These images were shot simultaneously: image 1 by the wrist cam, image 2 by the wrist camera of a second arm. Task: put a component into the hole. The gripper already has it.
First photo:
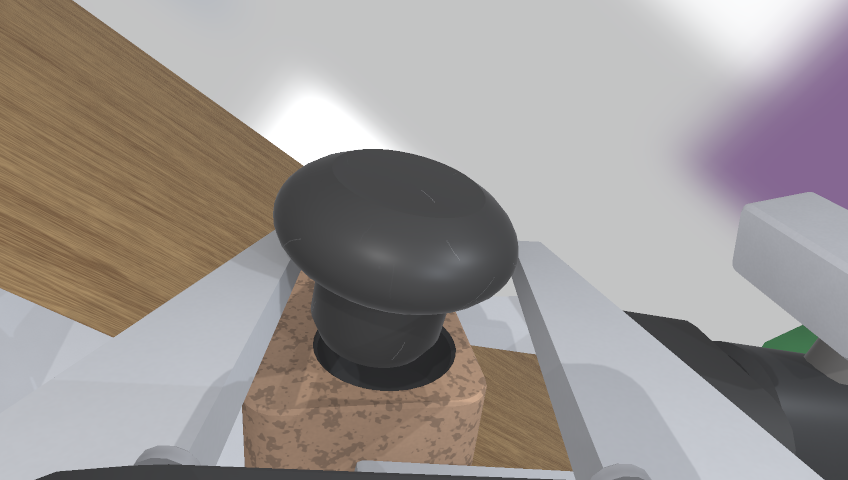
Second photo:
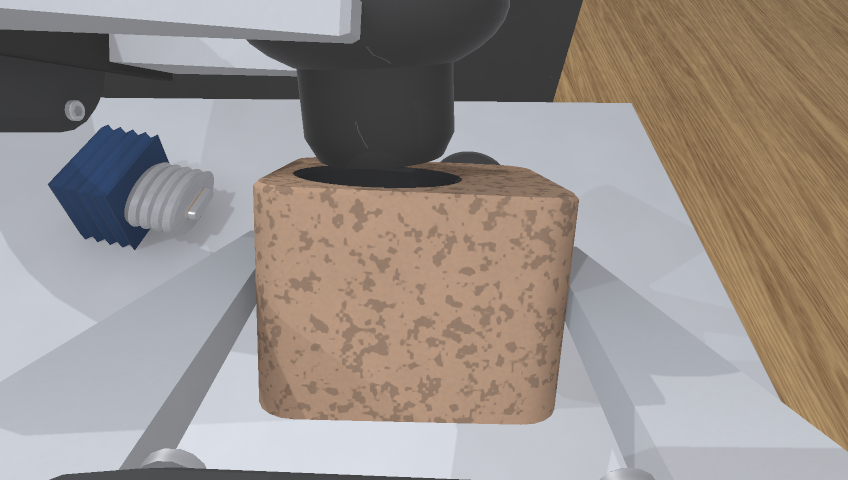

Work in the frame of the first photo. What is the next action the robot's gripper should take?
Tilt the component's tail end 7.6 degrees left and 3.9 degrees to the far side, pivoting on its leading end. Move the component 3 mm right. Then push it straight in.
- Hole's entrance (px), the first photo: (385, 343)
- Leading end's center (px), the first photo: (373, 329)
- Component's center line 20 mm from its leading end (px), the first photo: (391, 257)
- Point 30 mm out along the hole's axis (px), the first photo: (395, 227)
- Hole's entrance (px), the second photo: (378, 174)
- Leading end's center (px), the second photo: (381, 154)
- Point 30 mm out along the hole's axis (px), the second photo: (383, 16)
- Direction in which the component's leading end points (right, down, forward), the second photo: [0.04, 0.93, 0.36]
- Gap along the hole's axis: 4 mm
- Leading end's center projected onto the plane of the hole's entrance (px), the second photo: (380, 173)
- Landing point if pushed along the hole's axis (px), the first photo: (372, 342)
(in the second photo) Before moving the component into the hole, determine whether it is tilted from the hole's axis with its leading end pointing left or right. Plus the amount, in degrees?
Right, 5.3 degrees
